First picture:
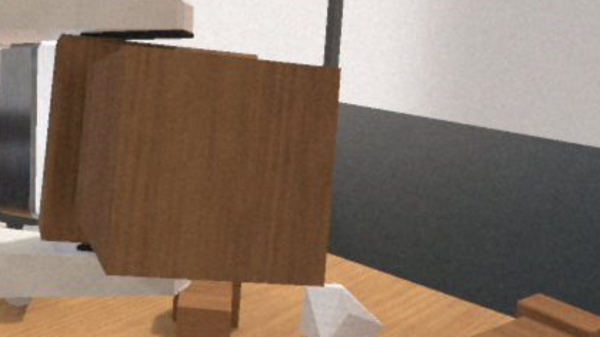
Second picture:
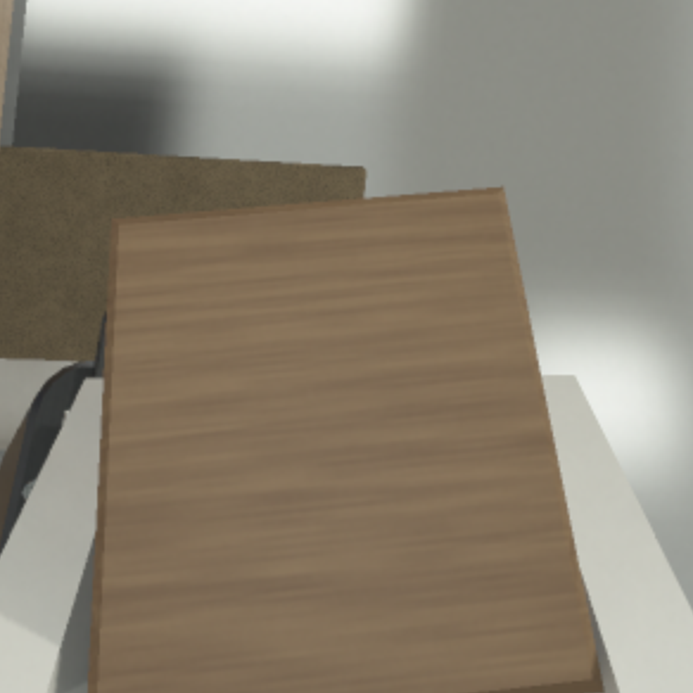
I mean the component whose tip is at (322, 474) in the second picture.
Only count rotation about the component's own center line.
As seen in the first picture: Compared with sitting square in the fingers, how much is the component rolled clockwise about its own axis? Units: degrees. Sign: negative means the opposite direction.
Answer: +4.5
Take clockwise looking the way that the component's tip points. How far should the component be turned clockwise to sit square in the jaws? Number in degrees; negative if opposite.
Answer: +4.5
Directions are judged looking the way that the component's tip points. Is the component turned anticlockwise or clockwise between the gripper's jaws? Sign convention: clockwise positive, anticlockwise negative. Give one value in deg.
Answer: -4.5
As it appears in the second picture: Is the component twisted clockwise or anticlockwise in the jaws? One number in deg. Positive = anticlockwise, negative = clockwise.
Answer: +4.5
